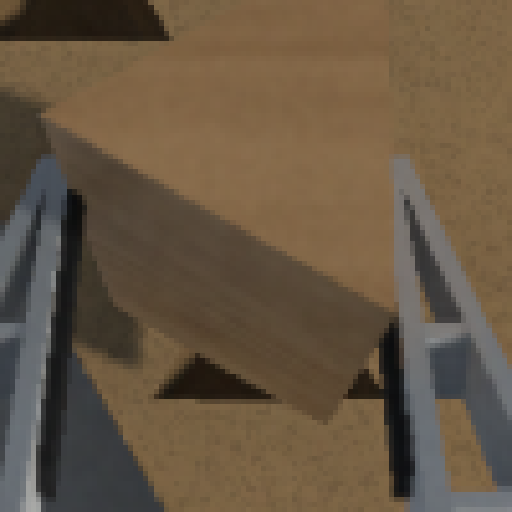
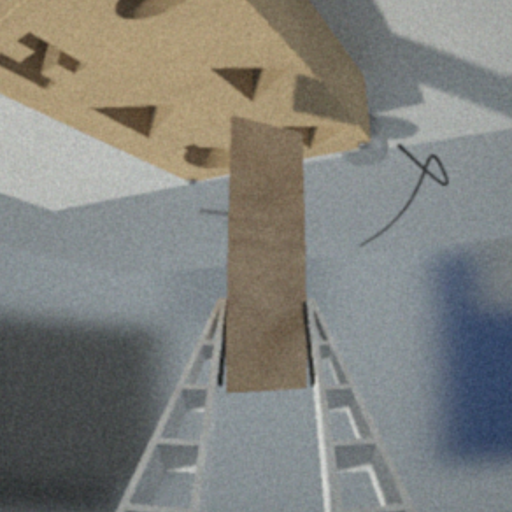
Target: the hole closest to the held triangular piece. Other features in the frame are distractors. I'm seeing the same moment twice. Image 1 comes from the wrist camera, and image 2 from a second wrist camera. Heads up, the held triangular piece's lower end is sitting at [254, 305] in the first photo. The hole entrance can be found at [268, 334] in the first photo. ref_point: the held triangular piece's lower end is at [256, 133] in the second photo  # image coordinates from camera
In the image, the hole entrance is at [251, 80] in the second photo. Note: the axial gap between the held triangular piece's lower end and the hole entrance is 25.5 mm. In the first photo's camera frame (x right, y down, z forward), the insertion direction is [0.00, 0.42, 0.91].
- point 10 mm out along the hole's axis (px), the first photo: [270, 325]
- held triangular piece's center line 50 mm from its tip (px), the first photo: [261, 235]
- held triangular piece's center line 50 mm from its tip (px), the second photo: [256, 253]
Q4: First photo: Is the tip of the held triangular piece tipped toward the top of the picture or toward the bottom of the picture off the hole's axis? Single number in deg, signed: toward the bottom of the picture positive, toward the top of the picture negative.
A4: 0
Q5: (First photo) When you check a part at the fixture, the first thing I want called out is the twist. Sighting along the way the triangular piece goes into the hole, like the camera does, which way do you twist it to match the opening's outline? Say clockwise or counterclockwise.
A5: counterclockwise
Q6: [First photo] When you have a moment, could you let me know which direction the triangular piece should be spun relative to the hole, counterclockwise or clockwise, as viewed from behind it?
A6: Counterclockwise
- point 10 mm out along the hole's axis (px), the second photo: [251, 100]
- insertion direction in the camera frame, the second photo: [0.00, -0.96, 0.29]
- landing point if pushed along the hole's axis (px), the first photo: [251, 331]
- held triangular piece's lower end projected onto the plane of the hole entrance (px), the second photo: [257, 80]
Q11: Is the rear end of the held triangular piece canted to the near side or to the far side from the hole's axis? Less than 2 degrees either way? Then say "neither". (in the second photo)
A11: neither
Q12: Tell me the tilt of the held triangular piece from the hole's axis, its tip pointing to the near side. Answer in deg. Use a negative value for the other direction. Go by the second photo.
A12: 0
